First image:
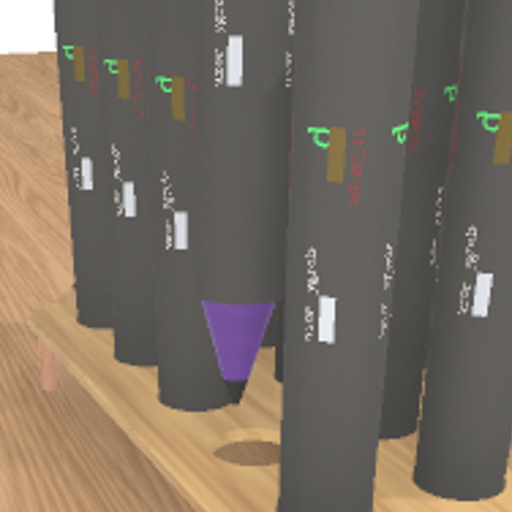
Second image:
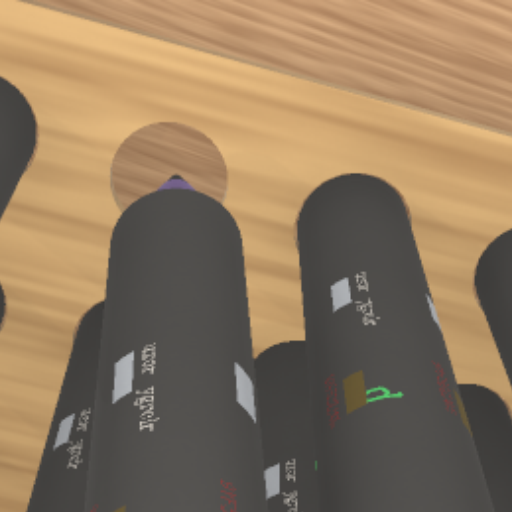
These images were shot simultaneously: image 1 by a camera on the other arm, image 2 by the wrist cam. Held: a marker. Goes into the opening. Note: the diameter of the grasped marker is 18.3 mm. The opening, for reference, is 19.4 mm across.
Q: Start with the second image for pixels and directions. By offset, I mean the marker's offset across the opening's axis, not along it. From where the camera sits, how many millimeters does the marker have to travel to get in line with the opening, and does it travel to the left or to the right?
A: 1.2 mm, to the left
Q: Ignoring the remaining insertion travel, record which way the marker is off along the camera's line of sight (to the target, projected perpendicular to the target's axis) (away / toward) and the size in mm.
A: Toward, 4.2 mm
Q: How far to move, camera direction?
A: 4.2 mm away from the camera.
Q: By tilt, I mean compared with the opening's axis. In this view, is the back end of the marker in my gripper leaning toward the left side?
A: No
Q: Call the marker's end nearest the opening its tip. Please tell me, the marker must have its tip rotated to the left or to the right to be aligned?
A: To the right.
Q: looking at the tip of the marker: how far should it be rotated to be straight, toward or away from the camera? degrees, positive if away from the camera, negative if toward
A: +4°
